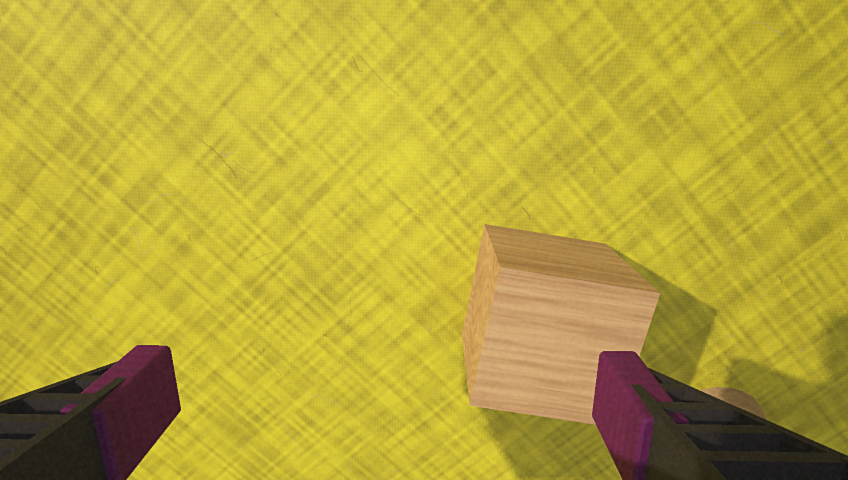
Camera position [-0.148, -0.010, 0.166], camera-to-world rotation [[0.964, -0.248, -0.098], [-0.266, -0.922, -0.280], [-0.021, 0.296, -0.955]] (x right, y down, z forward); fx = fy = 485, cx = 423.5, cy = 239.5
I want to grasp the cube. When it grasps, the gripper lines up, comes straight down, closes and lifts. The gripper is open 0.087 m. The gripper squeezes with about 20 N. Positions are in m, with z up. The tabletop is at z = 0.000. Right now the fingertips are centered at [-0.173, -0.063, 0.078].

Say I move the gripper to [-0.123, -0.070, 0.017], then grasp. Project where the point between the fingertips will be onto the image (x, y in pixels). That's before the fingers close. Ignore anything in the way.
[556, 256]

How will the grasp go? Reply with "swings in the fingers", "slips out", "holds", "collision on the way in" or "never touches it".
holds

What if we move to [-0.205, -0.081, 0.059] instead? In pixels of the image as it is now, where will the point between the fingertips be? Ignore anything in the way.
[295, 424]

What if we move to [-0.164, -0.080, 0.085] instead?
[448, 459]

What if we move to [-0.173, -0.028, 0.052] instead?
[352, 196]
